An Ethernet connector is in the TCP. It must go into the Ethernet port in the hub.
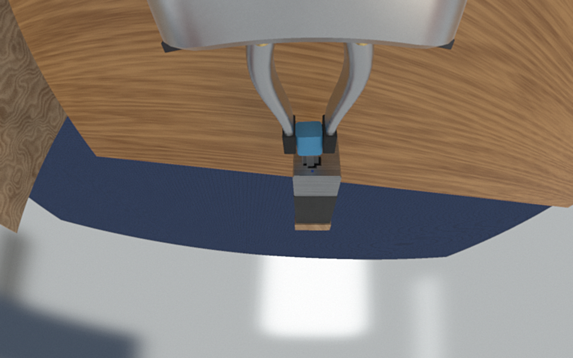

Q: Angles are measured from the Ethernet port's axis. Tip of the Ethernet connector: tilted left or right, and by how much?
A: Right by 2°
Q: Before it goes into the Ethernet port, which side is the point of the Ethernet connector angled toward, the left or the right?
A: It's angled toward the right.
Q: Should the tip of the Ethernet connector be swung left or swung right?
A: It should be swung left.
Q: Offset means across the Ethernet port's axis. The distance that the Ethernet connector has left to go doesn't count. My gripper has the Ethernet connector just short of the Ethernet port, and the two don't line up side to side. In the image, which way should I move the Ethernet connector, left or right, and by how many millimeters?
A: Right, 1.5 mm
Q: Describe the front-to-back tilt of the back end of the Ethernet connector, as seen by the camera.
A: Leaning toward the camera
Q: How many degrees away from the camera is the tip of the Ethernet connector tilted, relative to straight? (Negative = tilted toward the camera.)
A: 3°
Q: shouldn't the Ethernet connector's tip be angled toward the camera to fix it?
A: yes
